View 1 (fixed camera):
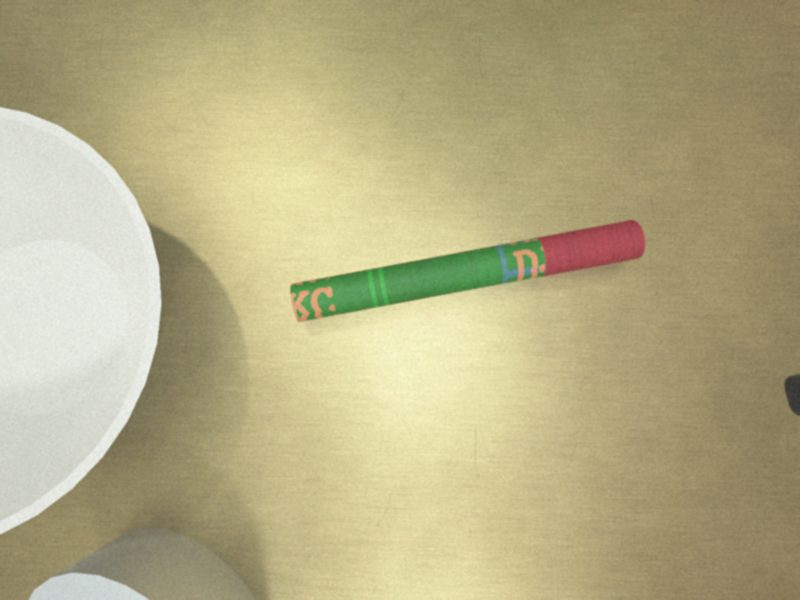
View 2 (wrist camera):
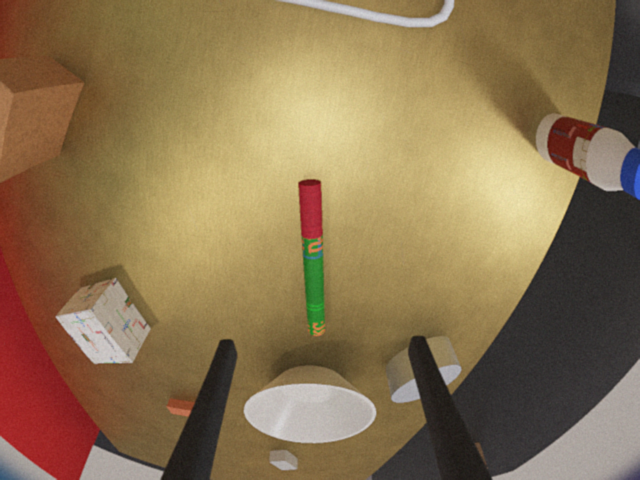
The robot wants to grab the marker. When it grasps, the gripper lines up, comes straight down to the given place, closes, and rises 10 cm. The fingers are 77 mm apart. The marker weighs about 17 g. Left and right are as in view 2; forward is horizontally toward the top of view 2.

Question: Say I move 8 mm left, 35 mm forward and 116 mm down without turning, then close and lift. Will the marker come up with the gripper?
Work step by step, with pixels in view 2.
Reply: Open fingertips: (255, 186) and (363, 184)
Their height above the table: 4 mm
Way in: clear.
The fingers overlap it by 12 mm from their tips.
Width at the pads: 15 mm
Once gripped, the pads press on it head-on.
Weight: about 17 g
Center of mass: (313, 267), 66 mm horizontally from the middle of where it's gripped
The pads can hold that.
Answer: Yes

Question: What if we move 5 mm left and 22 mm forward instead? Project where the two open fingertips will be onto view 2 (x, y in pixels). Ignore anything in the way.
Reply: (213, 310) and (407, 308)

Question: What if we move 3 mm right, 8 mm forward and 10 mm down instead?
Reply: (243, 319) and (413, 315)

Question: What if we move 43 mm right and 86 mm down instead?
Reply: (328, 249) and (437, 247)

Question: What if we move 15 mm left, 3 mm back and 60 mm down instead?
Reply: (233, 276) and (360, 274)

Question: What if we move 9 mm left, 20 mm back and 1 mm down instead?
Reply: (226, 370) and (382, 370)

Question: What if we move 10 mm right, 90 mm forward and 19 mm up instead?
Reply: (201, 142) and (511, 146)

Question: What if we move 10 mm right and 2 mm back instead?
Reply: (258, 351) and (429, 345)

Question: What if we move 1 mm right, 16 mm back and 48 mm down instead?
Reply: (259, 305) and (387, 302)
